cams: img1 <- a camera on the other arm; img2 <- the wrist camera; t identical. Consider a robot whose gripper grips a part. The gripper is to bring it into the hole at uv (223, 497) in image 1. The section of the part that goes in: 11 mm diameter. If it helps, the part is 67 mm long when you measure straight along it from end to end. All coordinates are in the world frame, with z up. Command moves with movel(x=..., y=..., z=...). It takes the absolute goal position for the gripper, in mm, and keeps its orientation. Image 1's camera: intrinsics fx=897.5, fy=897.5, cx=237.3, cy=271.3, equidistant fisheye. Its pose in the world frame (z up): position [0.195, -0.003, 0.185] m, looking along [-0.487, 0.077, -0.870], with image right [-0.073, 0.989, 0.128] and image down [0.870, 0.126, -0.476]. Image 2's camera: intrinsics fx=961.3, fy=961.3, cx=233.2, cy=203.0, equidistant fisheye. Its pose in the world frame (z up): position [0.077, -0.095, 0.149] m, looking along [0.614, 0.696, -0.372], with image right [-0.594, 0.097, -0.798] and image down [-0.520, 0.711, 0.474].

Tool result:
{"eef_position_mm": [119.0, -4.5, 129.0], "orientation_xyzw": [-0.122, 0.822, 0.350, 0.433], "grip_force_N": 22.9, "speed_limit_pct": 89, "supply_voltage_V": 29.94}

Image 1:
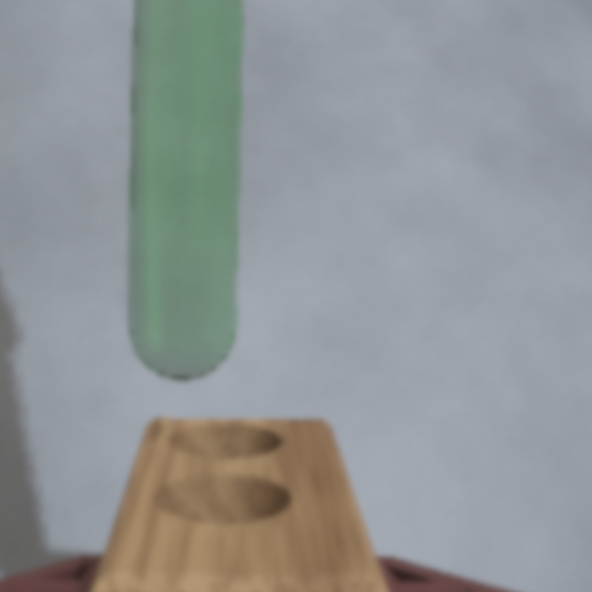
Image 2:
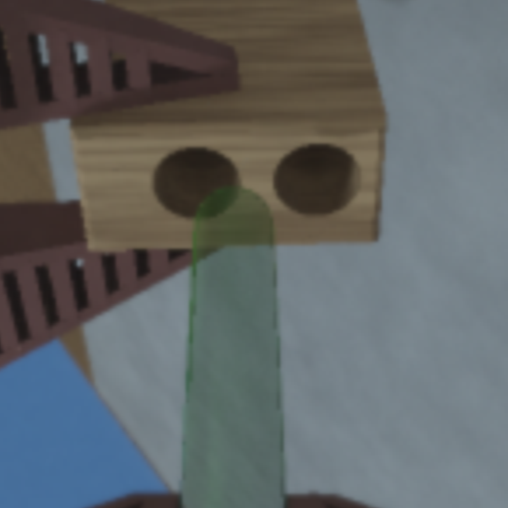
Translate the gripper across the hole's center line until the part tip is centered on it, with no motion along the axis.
movel(x=122.2, y=-0.5, z=134.3)
